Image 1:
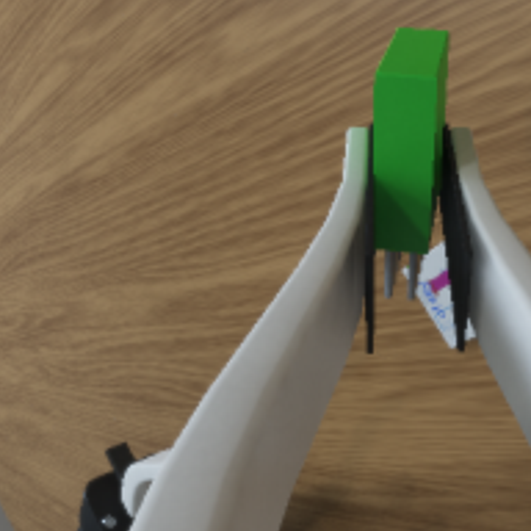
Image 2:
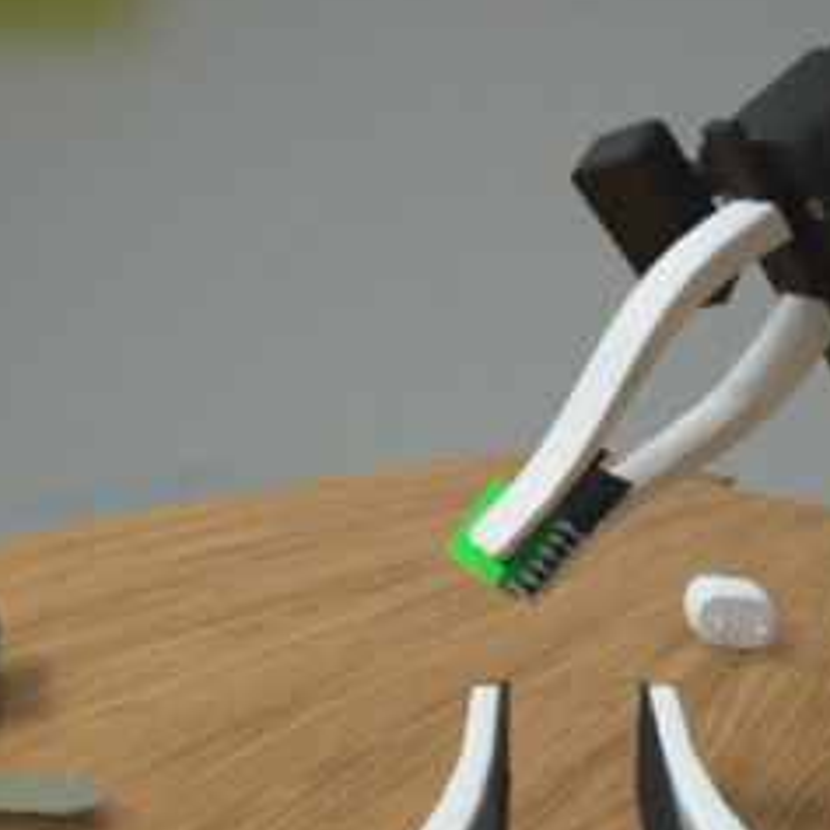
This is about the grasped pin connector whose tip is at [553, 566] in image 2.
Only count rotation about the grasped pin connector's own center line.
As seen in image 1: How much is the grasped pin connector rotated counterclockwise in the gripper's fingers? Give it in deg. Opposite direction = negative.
-9

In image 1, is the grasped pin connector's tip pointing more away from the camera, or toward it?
Away

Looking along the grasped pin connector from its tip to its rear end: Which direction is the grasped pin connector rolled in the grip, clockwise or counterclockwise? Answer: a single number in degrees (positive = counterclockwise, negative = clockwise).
9
